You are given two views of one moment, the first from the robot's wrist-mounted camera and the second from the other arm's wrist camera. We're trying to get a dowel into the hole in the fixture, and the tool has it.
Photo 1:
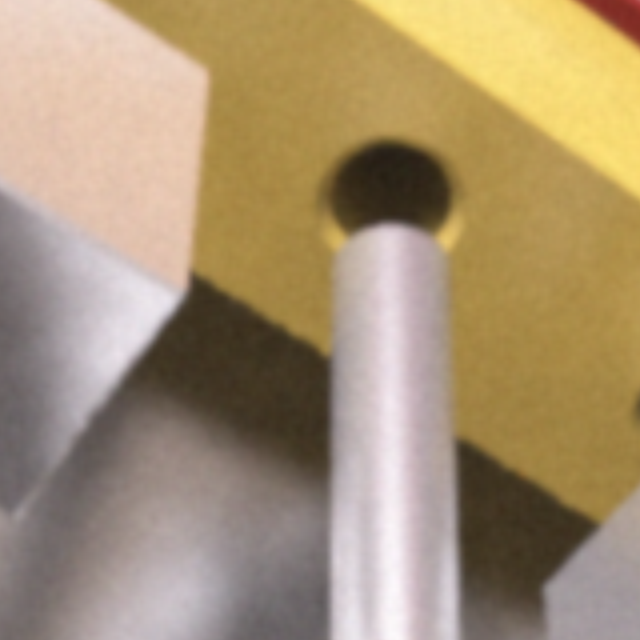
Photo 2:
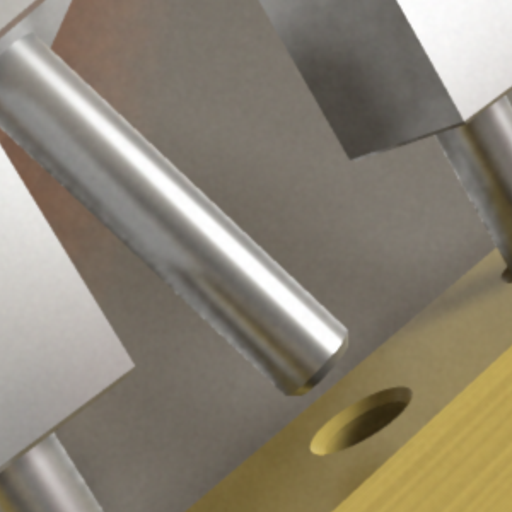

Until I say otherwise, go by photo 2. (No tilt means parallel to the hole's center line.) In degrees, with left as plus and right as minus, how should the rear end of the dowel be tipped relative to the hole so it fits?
-16°
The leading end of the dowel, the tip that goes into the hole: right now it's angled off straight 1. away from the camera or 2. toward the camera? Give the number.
2
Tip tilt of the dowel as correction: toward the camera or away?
As correction, the tip should be tilted 7° away from the camera.
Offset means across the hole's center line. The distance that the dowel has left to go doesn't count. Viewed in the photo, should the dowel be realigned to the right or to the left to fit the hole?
Right
